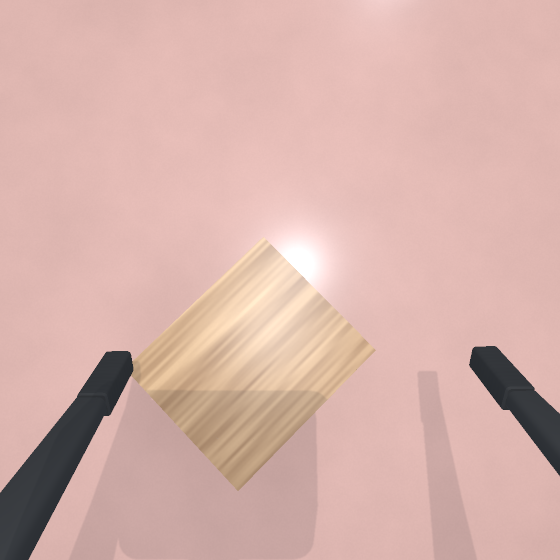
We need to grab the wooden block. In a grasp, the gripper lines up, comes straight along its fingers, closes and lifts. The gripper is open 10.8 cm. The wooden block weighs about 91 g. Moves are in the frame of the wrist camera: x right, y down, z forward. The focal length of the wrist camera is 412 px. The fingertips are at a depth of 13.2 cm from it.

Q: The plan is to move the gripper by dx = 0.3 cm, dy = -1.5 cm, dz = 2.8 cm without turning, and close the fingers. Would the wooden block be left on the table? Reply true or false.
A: true

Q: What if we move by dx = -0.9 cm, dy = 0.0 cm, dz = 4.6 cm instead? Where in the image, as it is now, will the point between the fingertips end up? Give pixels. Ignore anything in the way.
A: [274, 338]

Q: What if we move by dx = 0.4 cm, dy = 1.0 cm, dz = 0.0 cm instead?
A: [314, 389]
